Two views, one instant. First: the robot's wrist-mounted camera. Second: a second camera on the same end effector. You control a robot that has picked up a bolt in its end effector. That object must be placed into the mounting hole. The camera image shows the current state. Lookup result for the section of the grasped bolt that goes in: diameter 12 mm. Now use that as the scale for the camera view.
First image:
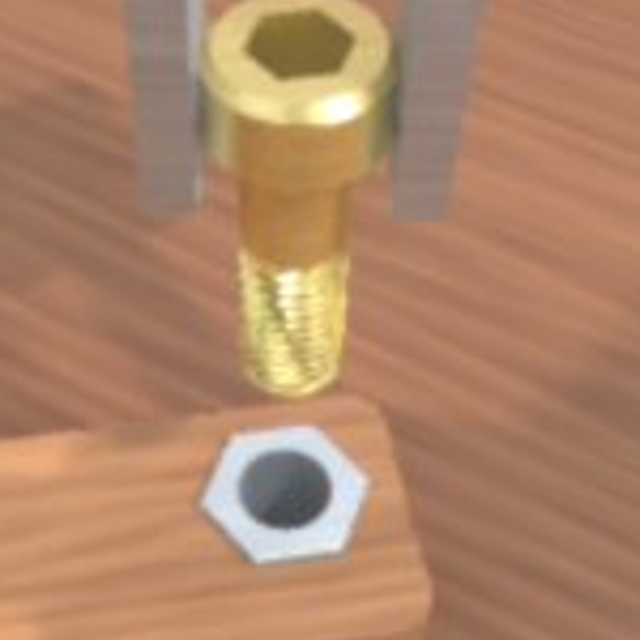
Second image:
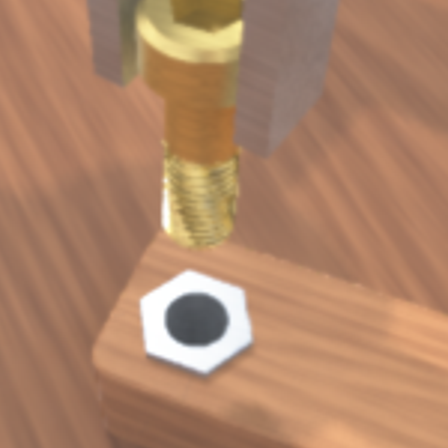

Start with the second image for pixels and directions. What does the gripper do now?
It's lined up and straight, so push it straight in.
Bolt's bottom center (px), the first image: (291,358)
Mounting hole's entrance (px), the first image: (284,488)
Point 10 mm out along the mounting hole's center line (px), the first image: (286,448)
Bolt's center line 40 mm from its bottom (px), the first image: (298,94)
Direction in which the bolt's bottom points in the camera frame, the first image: [0.01, 0.58, 0.82]
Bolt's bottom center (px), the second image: (199,224)
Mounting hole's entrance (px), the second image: (196,319)
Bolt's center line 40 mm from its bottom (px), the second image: (206,41)
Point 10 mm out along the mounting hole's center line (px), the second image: (196,291)
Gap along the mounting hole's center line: 30 mm
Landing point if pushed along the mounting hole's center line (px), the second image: (196,317)
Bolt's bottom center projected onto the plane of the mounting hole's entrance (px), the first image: (286,491)
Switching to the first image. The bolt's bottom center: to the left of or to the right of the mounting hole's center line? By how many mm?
0 mm
